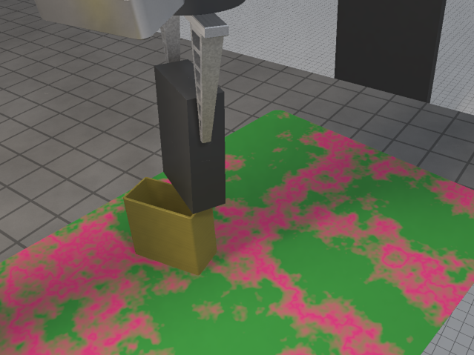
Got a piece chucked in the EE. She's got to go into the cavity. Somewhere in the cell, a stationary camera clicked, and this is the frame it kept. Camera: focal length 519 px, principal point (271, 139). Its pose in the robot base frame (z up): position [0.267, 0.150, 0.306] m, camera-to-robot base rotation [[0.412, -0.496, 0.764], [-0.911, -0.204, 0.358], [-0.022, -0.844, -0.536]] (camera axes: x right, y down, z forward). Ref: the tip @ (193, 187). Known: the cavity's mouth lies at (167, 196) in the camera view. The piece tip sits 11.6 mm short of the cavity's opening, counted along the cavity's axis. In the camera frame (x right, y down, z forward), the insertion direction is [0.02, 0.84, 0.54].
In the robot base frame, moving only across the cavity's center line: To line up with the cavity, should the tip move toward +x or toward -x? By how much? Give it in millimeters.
-x, 5.1 mm
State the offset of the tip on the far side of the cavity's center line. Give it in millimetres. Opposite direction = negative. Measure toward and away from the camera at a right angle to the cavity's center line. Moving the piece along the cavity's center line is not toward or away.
-9.2
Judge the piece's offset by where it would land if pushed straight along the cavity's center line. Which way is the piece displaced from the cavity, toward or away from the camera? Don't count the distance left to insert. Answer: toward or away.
toward
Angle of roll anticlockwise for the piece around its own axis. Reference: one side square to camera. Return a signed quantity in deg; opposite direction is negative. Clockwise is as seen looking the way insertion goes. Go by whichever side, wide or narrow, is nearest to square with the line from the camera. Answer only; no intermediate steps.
22
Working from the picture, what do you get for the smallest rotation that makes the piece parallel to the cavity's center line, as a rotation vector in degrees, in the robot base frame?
[-3, -2, 0]
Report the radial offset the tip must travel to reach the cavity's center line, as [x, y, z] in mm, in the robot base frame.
[-5.1, 21.7, 0.0]
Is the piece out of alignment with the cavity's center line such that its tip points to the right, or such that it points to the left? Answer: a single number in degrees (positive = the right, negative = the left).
-3
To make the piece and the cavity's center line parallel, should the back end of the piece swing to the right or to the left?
left
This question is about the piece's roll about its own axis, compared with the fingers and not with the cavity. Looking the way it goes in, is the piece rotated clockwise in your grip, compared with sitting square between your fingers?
No
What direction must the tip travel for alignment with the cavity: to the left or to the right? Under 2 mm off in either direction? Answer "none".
left
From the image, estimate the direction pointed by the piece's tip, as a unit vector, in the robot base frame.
[-0.04, 0.05, -1.00]
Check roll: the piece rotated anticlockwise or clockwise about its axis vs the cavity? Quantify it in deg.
clockwise, 35°
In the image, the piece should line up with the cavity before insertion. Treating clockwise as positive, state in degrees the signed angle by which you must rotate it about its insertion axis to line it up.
-35°
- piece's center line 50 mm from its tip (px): (190, 129)
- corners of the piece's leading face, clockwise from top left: (163, 172), (193, 163), (225, 203), (193, 214)
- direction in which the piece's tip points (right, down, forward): [-0.04, 0.85, 0.53]
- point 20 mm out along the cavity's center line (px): (163, 175)
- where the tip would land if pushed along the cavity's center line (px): (194, 199)
